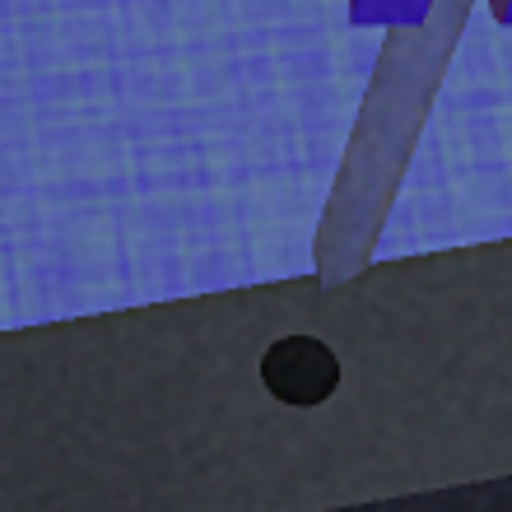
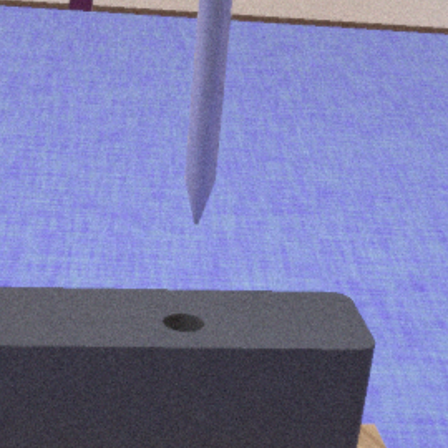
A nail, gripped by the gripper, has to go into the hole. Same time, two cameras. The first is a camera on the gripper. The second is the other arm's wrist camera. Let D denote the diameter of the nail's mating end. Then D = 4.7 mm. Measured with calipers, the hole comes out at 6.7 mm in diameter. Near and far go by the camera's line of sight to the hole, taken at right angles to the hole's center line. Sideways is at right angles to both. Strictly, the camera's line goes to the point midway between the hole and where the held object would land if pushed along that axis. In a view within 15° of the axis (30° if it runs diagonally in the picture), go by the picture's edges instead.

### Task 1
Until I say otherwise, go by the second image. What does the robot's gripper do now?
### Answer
It's lined up and straight, so push it straight in.
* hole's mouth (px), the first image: (300, 370)
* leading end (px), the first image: (326, 289)
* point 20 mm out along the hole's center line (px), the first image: (339, 264)
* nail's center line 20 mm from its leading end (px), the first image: (372, 168)
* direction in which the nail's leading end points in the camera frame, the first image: [0.00, 0.36, 0.93]
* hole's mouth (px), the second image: (183, 322)
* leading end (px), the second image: (196, 223)
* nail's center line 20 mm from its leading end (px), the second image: (207, 93)
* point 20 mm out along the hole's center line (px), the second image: (194, 202)
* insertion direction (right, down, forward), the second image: [-0.06, 0.85, 0.52]
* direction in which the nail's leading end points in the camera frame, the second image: [-0.06, 0.85, 0.52]
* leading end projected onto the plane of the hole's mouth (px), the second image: (187, 321)
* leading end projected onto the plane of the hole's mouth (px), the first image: (294, 375)
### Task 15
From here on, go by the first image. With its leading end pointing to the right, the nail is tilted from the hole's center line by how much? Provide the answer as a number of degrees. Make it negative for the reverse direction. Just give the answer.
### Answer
0
